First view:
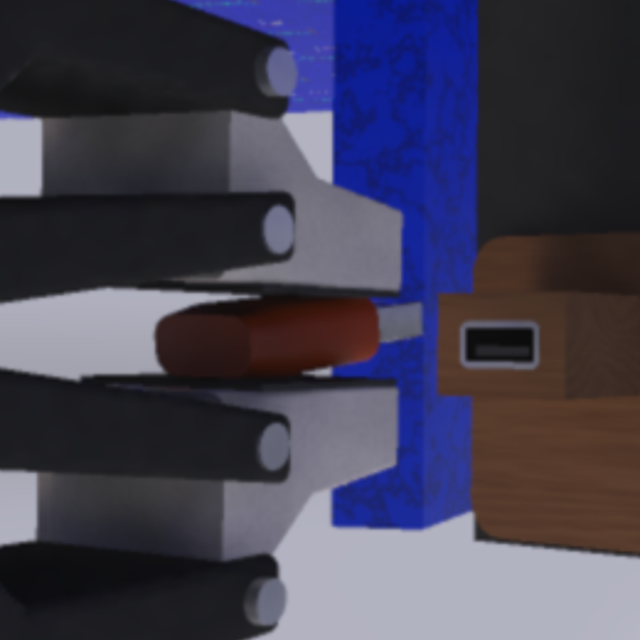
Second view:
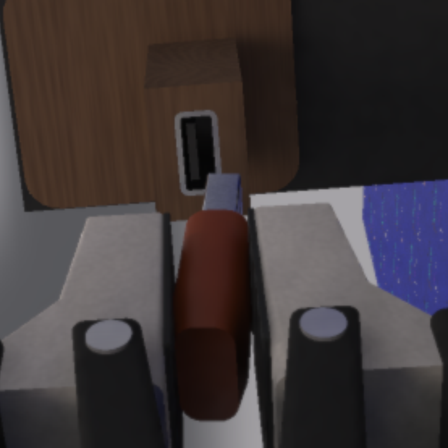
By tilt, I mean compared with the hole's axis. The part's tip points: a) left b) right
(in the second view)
b
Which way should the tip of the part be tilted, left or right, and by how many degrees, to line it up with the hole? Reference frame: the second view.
Left, 6 degrees
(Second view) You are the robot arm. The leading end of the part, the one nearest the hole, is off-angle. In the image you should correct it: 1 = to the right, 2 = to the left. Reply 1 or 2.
2
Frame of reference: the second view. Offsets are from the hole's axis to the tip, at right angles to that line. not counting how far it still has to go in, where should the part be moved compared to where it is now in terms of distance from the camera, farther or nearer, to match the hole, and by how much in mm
farther, 0.8 mm
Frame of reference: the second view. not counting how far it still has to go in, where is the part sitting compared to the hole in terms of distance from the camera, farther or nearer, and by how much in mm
nearer, 0.8 mm
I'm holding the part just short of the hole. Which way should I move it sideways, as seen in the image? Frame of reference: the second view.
Left.
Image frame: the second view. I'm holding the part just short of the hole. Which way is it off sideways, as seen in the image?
Right.
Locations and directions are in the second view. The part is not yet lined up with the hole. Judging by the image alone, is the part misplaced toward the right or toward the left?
Toward the right
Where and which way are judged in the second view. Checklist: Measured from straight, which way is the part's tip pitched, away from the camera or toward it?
The tip is pitched 7° toward the camera.
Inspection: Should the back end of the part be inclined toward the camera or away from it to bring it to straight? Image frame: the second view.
The back end should be inclined 7° toward the camera.
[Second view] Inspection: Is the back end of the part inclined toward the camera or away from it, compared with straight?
The back end is inclined 7° away from the camera.
